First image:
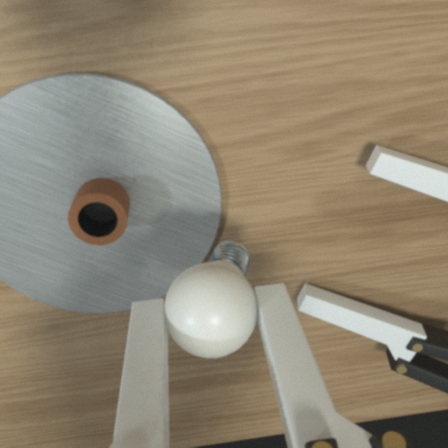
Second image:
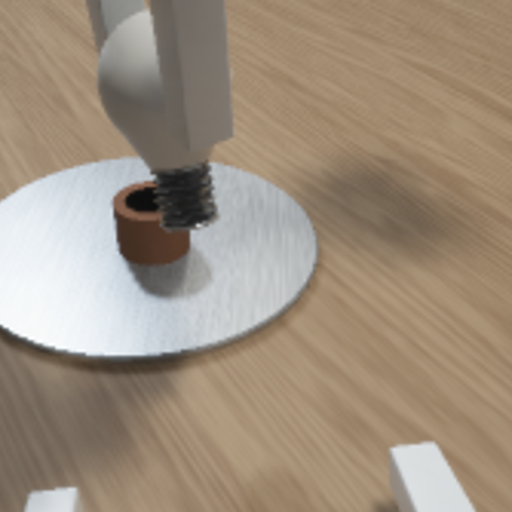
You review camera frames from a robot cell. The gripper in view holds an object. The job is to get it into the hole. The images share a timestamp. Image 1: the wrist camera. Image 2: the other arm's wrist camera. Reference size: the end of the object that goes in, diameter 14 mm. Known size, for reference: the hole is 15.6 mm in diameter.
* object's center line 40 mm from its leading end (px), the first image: (203, 328)
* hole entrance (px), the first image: (97, 220)

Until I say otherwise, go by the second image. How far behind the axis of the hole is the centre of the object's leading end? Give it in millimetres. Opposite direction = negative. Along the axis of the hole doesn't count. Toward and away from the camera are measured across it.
-50.0

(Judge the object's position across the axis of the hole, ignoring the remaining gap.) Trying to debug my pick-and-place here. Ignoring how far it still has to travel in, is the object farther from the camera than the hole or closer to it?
Closer
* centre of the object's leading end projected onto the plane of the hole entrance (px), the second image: (194, 300)
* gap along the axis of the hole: 22.8 mm
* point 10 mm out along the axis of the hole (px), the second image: (148, 170)
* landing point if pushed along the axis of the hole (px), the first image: (225, 227)
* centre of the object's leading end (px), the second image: (190, 223)
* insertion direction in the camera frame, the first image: [-0.09, -0.42, 0.90]

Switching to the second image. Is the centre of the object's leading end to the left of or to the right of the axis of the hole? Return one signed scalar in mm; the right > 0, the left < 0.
+10.0

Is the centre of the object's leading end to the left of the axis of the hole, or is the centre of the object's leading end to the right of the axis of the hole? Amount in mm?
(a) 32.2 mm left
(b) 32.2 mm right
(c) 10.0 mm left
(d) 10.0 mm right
d

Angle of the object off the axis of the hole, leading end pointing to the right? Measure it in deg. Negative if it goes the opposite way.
+7
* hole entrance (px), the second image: (150, 199)

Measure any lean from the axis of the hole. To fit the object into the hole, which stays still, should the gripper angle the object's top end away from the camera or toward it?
Angle the top end 18 degrees toward the camera.

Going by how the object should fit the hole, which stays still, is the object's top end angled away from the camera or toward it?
The top end is angled 18 degrees away from the camera.
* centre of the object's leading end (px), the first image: (232, 256)
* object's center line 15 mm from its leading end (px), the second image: (178, 157)

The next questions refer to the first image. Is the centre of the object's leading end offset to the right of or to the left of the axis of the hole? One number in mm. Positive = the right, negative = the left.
+50.9

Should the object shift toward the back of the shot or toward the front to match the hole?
Toward the front

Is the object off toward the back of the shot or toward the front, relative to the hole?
Toward the back

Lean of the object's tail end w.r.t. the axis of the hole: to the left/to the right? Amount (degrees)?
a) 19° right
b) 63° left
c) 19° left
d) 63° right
c

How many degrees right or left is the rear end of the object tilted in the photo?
19° left.
